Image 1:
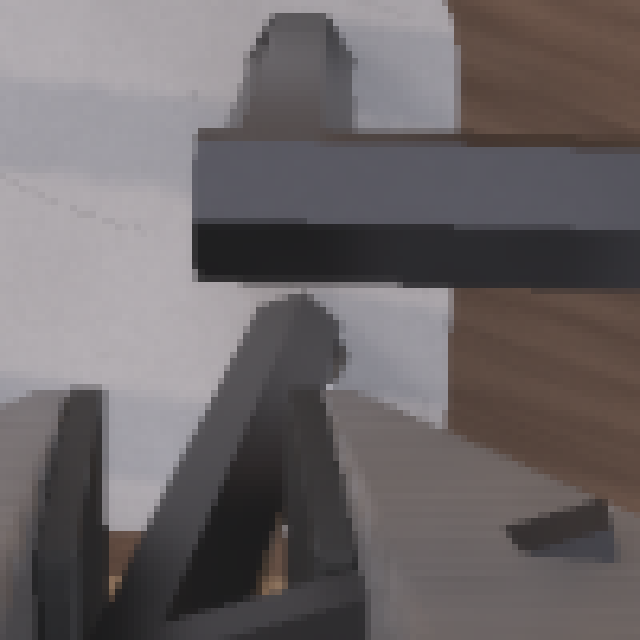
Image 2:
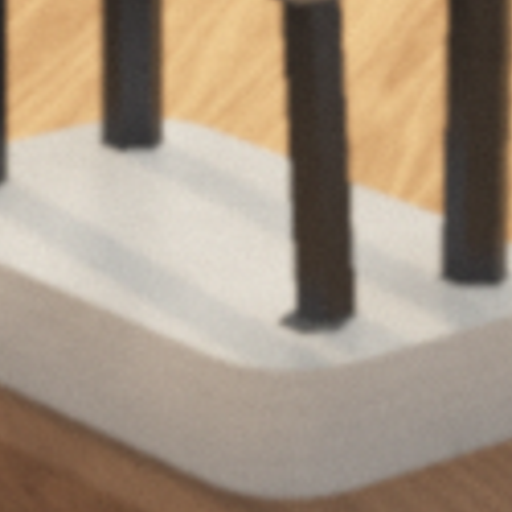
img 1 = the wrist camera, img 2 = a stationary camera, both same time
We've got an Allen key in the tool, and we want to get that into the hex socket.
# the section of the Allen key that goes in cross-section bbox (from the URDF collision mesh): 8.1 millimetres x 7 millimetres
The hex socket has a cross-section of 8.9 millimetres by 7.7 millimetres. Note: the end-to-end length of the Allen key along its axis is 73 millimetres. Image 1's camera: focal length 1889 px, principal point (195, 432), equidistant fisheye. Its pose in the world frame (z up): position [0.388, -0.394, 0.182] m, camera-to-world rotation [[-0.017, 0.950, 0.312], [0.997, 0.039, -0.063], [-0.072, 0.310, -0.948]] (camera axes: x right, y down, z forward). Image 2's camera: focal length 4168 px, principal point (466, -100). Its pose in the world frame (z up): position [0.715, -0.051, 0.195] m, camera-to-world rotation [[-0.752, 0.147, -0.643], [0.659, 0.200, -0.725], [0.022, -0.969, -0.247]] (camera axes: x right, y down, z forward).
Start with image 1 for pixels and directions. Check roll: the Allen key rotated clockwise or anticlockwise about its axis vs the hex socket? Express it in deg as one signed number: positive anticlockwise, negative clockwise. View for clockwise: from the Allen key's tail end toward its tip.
20

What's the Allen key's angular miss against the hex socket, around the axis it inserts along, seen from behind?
20 degrees counterclockwise

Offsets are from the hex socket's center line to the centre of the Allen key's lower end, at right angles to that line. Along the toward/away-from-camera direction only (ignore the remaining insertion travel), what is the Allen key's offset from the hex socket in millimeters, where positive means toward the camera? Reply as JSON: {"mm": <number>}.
{"mm": 1.9}

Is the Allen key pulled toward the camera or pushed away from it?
pulled

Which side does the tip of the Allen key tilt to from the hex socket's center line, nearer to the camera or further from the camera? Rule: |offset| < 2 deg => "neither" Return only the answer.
neither

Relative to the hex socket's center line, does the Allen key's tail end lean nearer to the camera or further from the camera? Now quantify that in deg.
1 deg further

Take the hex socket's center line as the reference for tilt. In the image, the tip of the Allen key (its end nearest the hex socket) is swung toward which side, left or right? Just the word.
right

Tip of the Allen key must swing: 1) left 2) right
1
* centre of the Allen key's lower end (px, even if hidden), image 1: (296, 336)
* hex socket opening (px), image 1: (296, 356)
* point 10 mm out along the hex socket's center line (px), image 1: (294, 391)
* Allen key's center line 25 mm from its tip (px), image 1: (258, 430)
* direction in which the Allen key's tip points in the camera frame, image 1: [0.16, -0.31, 0.94]
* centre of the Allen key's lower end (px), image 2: (326, 314)
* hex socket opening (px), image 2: (314, 321)
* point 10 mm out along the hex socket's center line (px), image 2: (315, 237)
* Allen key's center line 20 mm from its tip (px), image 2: (318, 142)
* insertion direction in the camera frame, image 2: [-0.02, 0.97, 0.25]
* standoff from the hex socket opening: 0.4 mm
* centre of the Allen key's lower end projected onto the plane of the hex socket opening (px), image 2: (326, 317)
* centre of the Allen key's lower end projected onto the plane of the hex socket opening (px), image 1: (296, 334)
